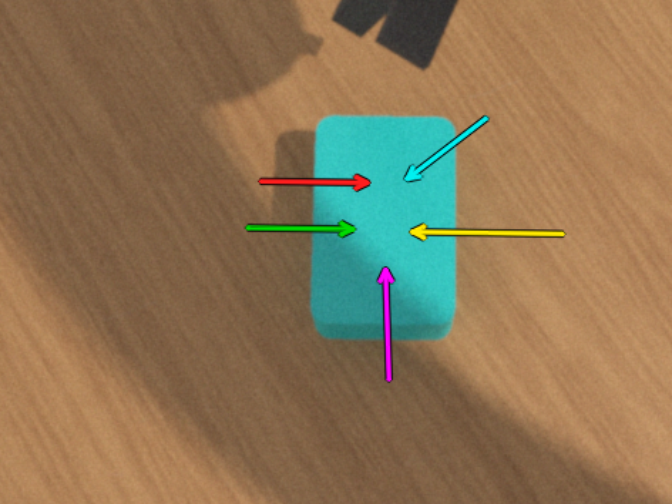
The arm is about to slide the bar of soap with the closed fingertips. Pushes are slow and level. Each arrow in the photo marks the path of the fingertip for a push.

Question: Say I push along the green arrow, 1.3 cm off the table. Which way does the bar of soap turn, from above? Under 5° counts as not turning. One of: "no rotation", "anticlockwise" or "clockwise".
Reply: no rotation
